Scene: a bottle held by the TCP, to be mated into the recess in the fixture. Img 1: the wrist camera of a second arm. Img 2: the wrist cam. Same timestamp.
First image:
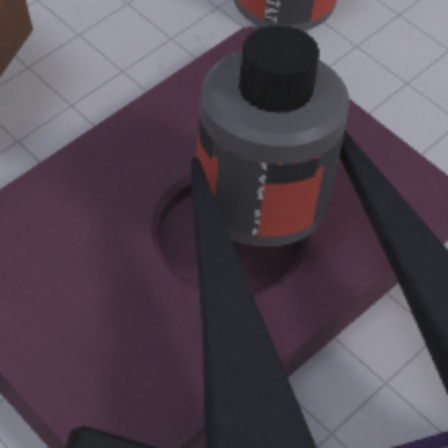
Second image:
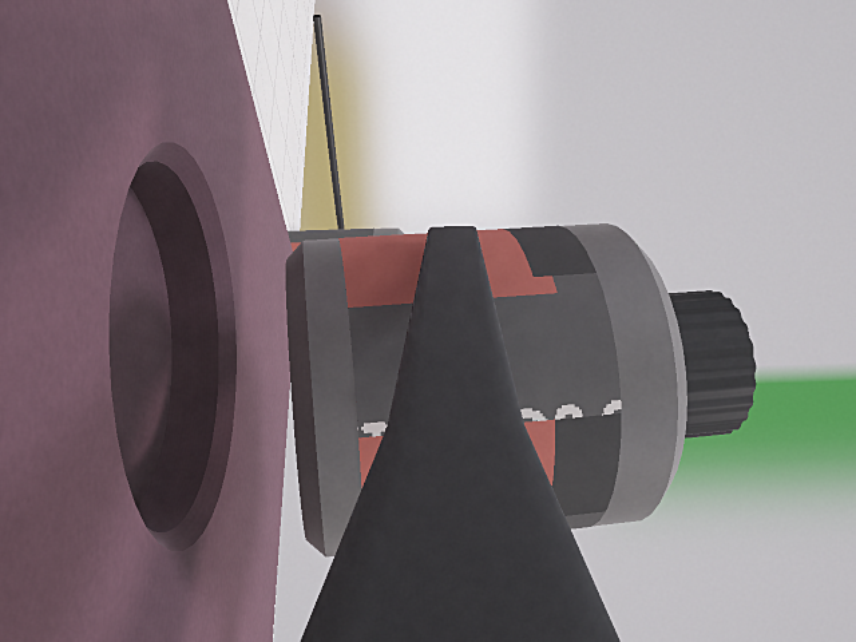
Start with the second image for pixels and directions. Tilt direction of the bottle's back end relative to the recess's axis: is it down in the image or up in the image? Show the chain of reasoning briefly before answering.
Leading end at x=297, y=397
50 mm back along its center line: x=701, y=363
If it were straight, that would be at x=726, y=383
The difference has a component of 20.4 px up in the image
At about 8.3 px/mm, that's 20.4 / 8.3 = 2.5 mm
Its back end leans asin(2.5 / 50) = 3° that way, so its leading end points down in the image
Answer: up
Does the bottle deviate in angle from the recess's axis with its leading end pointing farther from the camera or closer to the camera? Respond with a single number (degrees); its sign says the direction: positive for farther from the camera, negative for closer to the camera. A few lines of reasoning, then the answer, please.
If it were straight, the bottle would be seen about 81° from end-on
It's seen about 88° from end-on
Its back end leans 88 - 81 = 7° farther from the camera, so its leading end points closer to the camera
Answer: -7
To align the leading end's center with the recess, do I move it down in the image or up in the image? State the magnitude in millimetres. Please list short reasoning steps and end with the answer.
Leading end at x=297, y=397, recess at x=189, y=344
Gap along the axis ≈ 11.1 mm
Pushed straight in, it lands at x=200, y=400
Its miss has a component of 56.3 px down in the image
Scale that way ≈ 8.85 px/mm
Offset = 56.3 / 8.85 = 6.4 mm
Answer: 6.4 mm up
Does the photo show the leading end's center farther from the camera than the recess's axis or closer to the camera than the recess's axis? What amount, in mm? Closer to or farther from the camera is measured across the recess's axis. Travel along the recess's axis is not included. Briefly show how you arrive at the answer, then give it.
The second image: leading end at x=297, y=397, recess at x=189, y=344
The first image: leading end at x=260, y=200, recess at x=230, y=229
Let g be the gap along the axis, d the offset away from the second image's camera, and s the offset downward in the second image
s ≈ 6.4 mm
In the second image it looks 11.8 mm out along the axis: 0.96 g + 0.29 d - 0.01 s = 11.8
In the first image it looks 8.7 mm out along the axis: 0.56 g + 0.81 d - 0.16 s = 8.7
Solving: g = 11.0 mm, d = 4.4 mm
Answer: 4.4 mm farther
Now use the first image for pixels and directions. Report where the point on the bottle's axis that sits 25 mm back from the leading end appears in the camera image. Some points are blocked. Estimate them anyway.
x=269, y=133
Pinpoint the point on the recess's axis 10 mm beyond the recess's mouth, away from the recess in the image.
x=233, y=208
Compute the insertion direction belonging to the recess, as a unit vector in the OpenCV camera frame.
[-0.01, 0.54, 0.84]
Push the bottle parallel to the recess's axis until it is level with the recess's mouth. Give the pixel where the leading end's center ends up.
x=256, y=224
